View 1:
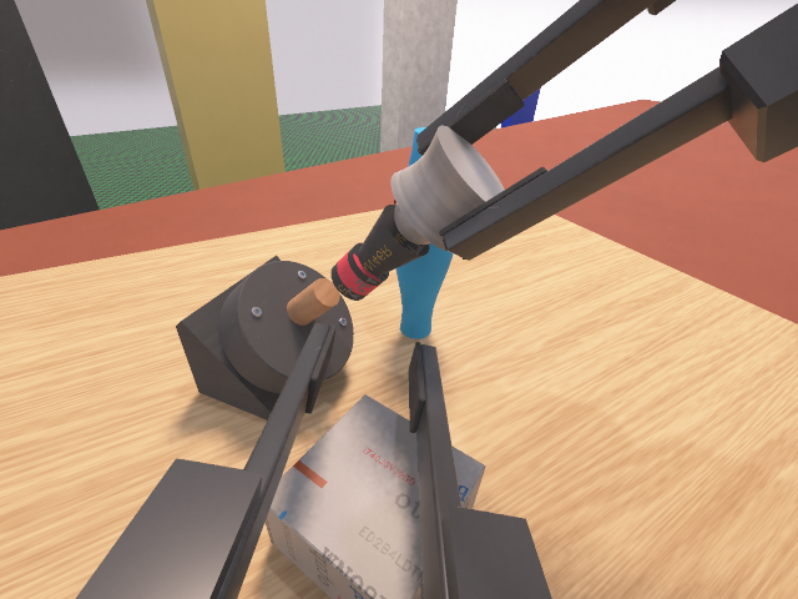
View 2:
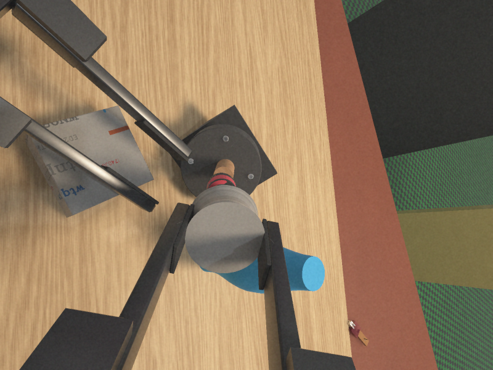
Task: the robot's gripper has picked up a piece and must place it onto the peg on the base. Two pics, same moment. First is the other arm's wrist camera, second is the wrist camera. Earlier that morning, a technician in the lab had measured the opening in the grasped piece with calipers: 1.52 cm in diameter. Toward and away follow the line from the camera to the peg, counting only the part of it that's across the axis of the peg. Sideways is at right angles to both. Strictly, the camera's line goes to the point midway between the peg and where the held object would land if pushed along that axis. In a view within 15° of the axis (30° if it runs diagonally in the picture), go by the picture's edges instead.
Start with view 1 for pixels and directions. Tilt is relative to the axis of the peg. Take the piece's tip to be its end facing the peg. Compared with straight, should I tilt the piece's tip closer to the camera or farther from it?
Farther from the camera.
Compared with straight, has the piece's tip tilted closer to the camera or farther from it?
Closer to the camera.
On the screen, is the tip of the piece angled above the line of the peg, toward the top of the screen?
No
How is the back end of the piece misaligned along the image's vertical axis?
Tilted up
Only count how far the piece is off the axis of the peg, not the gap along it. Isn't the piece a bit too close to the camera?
No
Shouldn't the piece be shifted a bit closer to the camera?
Yes
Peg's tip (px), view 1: (327, 292)
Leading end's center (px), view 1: (348, 282)
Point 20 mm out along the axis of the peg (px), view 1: (354, 272)
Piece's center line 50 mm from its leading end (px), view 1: (429, 209)
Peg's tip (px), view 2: (223, 176)
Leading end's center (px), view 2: (221, 186)
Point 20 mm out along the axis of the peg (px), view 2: (221, 185)
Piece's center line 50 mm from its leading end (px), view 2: (223, 218)
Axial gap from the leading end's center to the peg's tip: 11.8 mm
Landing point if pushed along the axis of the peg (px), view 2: (222, 180)
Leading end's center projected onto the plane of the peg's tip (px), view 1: (332, 293)
